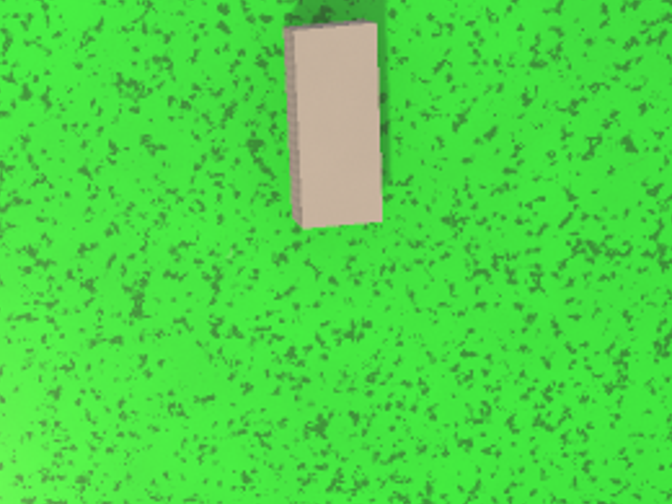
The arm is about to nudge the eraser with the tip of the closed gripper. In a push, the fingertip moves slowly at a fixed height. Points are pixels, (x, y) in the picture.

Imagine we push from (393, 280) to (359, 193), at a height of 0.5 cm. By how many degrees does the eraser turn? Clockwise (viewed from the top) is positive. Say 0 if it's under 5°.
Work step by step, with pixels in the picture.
In the picture, it goes mostly up.
The center of mass is at (332, 124).
The push's line passes through the center of mass.
Pushing up, through the center of mass, slides it with almost no turn.
Answer: 0
